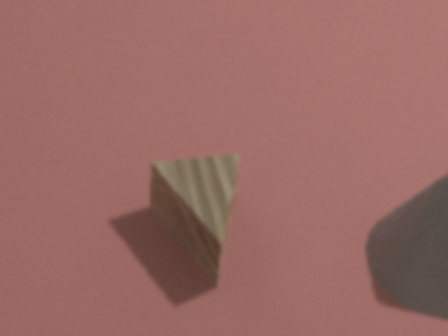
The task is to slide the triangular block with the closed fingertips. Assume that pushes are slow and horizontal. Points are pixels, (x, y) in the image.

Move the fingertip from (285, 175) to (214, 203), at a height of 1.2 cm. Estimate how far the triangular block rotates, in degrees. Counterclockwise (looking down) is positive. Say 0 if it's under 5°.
27
